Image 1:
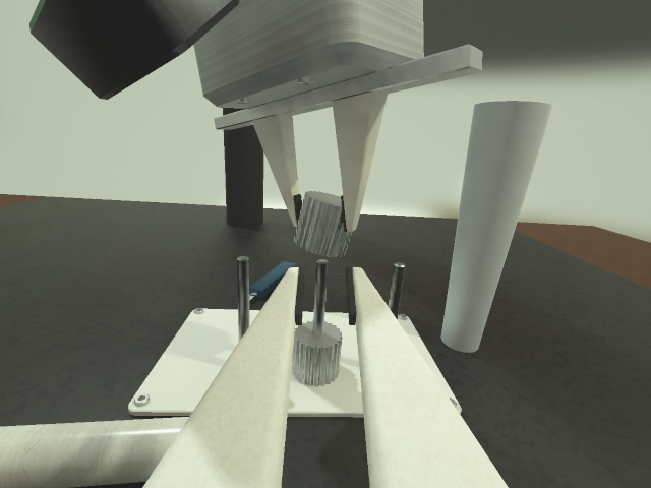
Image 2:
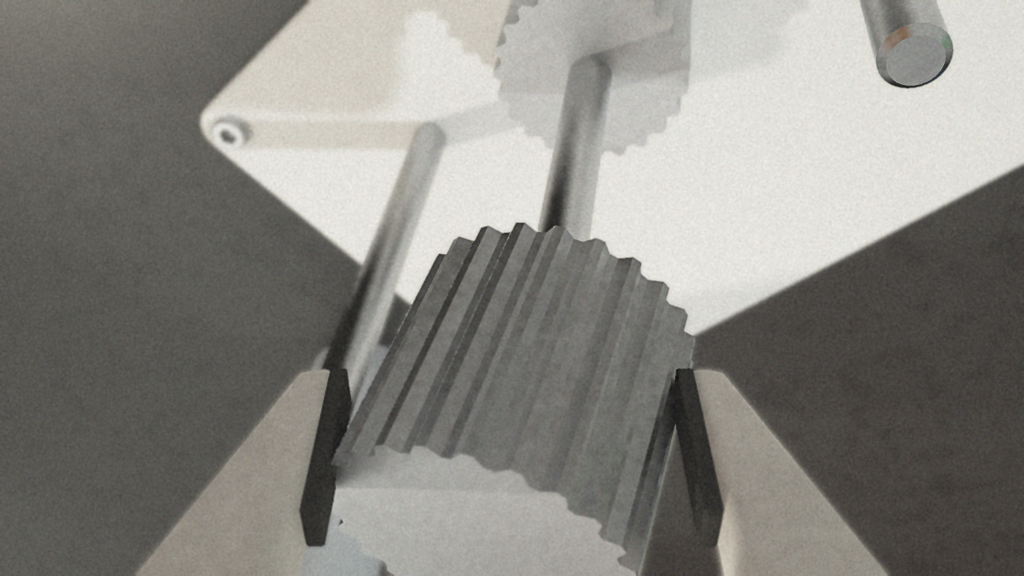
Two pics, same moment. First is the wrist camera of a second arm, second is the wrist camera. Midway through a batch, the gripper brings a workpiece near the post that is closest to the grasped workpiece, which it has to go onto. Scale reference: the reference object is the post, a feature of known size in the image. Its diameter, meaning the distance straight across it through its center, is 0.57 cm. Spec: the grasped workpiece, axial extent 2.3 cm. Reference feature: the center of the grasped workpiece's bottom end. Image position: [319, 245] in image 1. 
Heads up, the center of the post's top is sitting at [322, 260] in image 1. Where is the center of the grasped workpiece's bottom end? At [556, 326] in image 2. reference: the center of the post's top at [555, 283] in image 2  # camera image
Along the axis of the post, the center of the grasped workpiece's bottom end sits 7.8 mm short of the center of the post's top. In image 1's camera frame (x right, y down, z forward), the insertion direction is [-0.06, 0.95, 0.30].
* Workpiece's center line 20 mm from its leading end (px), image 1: [330, 206]
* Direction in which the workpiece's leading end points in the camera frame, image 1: [-0.25, 0.91, 0.32]
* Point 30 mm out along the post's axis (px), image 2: [511, 539]
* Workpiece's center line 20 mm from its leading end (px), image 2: [487, 510]
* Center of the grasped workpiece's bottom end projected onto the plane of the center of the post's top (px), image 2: [565, 270]
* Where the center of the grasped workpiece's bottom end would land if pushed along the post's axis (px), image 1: [318, 261]
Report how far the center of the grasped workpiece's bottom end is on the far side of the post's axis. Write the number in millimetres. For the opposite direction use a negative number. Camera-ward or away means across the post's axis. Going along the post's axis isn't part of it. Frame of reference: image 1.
-0.7
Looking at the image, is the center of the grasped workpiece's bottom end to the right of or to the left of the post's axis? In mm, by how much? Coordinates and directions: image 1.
Left, 1.9 mm
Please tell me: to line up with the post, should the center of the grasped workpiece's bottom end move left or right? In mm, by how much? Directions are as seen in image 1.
Right, 1.9 mm
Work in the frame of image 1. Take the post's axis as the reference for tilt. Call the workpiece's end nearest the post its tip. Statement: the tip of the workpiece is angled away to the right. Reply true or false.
false
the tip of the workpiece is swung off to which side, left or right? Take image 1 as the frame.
left
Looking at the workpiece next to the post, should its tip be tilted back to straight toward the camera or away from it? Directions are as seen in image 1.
Its tip should be tilted back toward the camera.
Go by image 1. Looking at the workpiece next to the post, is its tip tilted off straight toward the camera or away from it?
Its tip is tilted off away from the camera.
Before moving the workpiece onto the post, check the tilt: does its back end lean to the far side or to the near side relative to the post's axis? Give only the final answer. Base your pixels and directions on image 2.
Far side
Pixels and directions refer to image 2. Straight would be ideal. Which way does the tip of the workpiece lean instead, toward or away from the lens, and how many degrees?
Toward the lens, 6.7°
